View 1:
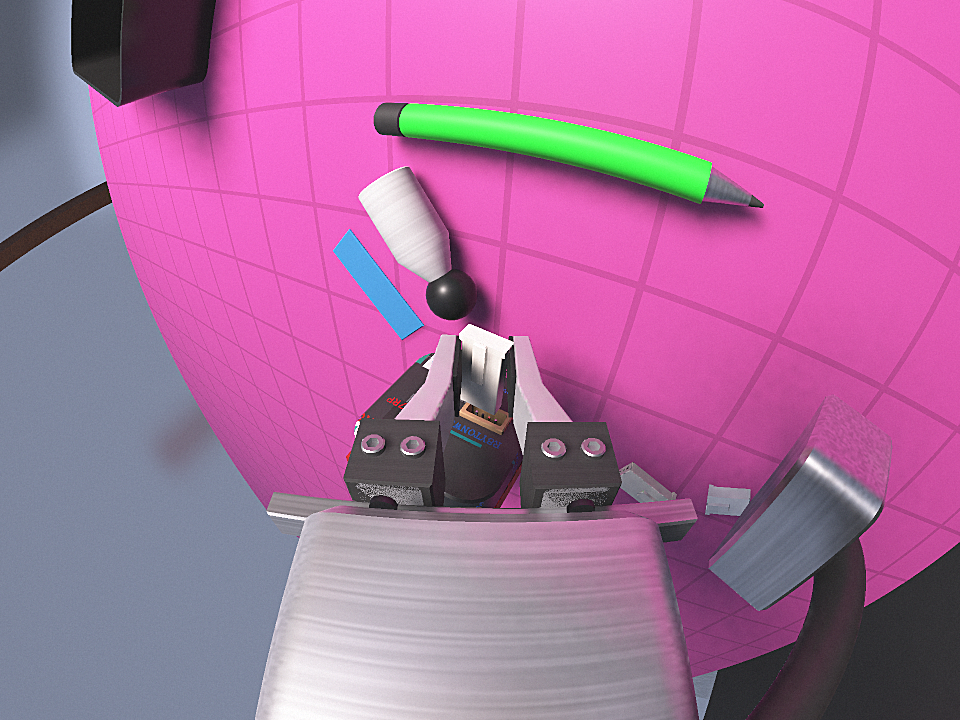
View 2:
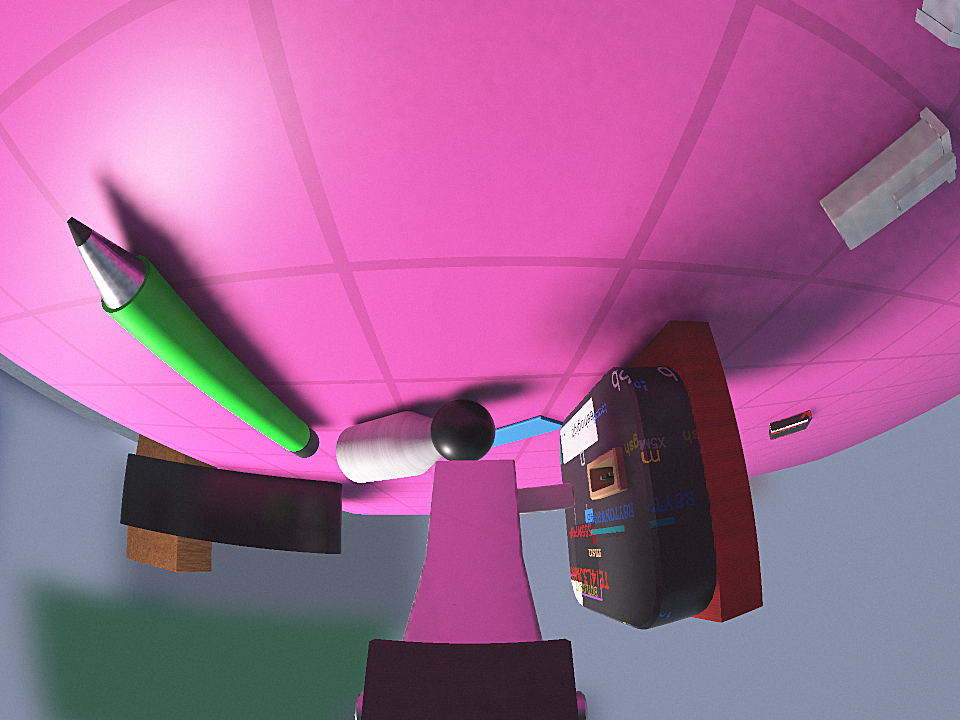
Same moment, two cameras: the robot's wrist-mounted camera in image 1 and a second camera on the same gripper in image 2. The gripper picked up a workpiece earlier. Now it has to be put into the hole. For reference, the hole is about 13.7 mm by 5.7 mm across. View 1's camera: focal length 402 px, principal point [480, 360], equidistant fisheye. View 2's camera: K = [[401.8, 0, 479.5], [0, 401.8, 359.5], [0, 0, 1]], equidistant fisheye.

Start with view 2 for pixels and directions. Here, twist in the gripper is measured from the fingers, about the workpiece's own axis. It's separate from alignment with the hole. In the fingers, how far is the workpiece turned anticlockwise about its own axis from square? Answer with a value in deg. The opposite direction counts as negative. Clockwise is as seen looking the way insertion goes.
-29
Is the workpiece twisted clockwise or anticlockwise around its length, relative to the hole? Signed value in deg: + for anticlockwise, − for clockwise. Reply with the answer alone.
-1
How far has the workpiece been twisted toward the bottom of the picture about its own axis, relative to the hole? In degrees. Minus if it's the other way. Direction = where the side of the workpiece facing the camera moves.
1
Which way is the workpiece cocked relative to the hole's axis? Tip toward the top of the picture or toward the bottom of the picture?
up
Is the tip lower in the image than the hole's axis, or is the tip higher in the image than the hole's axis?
lower
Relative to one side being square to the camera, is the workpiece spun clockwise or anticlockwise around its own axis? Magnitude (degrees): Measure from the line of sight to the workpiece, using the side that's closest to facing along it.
anticlockwise, 3°
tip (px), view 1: [480, 402]
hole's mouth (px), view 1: [486, 412]
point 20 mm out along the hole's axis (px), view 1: [492, 371]
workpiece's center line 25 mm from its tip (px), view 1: [485, 344]
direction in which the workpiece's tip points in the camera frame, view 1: [-0.06, 0.72, 0.69]
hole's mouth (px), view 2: [600, 475]
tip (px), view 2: [565, 497]
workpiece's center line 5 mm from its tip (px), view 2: [542, 500]
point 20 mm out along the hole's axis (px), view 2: [510, 482]
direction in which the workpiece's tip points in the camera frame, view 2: [0.99, -0.05, 0.11]
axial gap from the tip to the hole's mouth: 8.3 mm
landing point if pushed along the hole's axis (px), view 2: [600, 493]
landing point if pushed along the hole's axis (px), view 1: [478, 418]
